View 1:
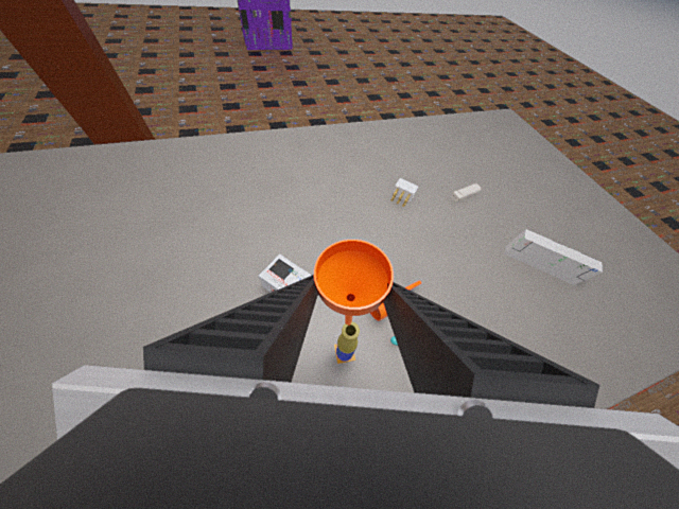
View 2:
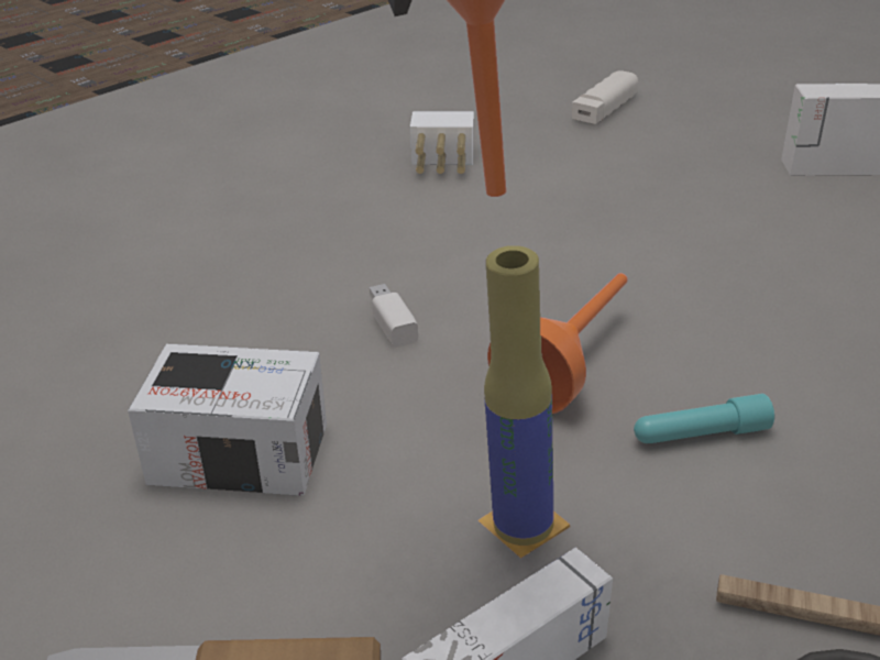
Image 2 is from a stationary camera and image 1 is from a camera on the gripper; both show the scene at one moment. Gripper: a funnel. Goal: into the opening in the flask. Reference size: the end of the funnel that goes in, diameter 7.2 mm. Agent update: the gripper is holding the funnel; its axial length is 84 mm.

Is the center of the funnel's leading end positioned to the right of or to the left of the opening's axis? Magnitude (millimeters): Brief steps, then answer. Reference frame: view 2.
Tip at (496, 191), opening at (512, 259)
Gap along the axis ≈ 23.5 mm
Pushed straight in, it lands at (499, 261)
Its miss has a component of 12.2 px to the left
Scale that way ≈ 3.39 px/mm
Offset = 12.2 / 3.39 = 3.6 mm
So: left, 3.6 mm
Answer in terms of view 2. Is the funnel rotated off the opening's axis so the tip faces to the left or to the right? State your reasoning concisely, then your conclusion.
Tip at (496, 191)
50 mm back along its center line: (479, 18)
If it were straight, that would be at (487, 18)
The difference has a component of 7.4 px to the left
At about 3.97 px/mm, that's 7.4 / 3.97 = 1.9 mm
Its back end leans asin(1.9 / 50) = 2° that way, so its tip points to the right
So: right
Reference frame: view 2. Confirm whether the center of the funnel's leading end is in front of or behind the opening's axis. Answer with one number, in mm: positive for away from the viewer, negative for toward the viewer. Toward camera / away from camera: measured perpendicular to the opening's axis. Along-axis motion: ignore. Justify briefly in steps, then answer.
View 2: tip at (496, 191), opening at (512, 259)
View 1: tip at (348, 321), opening at (350, 330)
Let g be the gap along the axis, d the offset away from view 2's camera, and s the offset to the right in view 2
s ≈ -3.6 mm
In view 2 it looks 19.1 mm out along the axis: 0.83 g + 0.55 d = 19.1
In view 1 it looks 5.8 mm out along the axis: 0.25 g + 0.95 d - 0.21 s = 5.8
Solving: g = 23.6 mm, d = -0.9 mm
So: -0.9
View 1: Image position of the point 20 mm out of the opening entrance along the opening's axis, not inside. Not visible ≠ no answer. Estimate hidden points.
(352, 324)
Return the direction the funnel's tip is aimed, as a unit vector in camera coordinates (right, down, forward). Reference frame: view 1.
[0.00, 0.54, 0.84]
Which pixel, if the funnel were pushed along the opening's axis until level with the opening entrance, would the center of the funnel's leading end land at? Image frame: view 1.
(346, 329)
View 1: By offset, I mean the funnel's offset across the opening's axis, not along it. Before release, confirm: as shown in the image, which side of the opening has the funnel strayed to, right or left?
Left
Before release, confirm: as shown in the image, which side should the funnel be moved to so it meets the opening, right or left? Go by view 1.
Right
